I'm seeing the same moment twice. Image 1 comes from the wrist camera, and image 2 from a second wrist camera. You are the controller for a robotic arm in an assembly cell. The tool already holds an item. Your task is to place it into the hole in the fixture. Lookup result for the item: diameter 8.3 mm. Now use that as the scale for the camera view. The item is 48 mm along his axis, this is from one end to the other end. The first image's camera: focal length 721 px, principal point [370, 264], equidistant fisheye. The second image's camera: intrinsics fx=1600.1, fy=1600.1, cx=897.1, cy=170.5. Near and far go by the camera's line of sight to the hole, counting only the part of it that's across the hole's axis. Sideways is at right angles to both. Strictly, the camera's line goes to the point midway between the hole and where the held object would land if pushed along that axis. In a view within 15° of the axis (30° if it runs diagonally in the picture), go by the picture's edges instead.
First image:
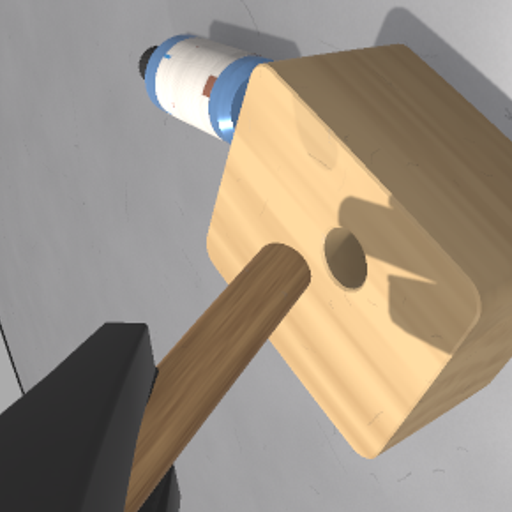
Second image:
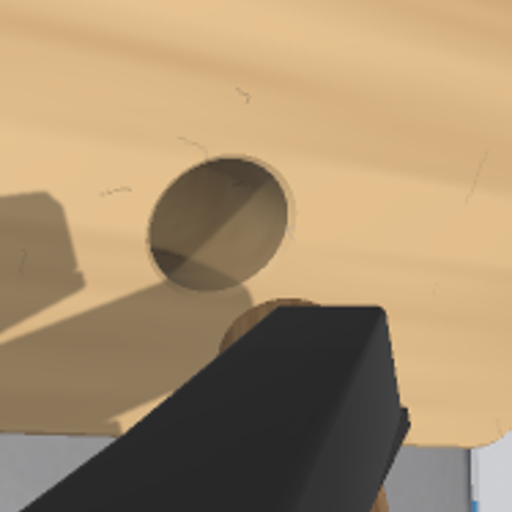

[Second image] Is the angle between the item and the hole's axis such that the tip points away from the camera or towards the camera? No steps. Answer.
away

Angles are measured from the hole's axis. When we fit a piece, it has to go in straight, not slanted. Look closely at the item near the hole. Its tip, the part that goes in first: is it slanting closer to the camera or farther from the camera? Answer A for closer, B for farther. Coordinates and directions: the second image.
B

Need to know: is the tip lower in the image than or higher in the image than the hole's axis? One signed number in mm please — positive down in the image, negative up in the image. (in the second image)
4.5

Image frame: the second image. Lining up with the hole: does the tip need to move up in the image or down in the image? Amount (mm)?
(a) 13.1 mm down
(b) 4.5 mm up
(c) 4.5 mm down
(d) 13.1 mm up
b

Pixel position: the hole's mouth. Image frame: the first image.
[343, 259]

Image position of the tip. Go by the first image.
[284, 268]

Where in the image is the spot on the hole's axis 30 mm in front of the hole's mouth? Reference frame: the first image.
[174, 325]

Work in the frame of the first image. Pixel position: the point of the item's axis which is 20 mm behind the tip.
[207, 360]

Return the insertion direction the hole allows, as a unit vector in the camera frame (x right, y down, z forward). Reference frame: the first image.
[0.72, -0.30, 0.63]

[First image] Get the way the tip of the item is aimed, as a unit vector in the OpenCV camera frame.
[0.38, -0.55, 0.75]

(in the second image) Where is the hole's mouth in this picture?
[223, 227]

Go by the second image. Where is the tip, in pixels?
[286, 358]

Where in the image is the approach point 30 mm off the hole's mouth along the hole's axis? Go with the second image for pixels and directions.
[455, 389]

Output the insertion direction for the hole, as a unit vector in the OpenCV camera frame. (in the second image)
[-0.72, -0.30, 0.63]

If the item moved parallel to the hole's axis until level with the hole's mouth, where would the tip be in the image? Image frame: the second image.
[195, 288]

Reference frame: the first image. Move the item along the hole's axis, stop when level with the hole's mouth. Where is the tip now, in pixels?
[355, 241]

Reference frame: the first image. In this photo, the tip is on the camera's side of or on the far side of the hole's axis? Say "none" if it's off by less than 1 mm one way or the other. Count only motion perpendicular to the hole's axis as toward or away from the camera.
camera's side

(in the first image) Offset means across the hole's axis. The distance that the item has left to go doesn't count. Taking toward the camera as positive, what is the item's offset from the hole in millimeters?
4.4 mm

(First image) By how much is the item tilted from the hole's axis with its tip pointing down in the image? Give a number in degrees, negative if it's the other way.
-21

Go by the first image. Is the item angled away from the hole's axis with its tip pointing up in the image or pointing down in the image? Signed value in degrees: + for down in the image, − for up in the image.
-21
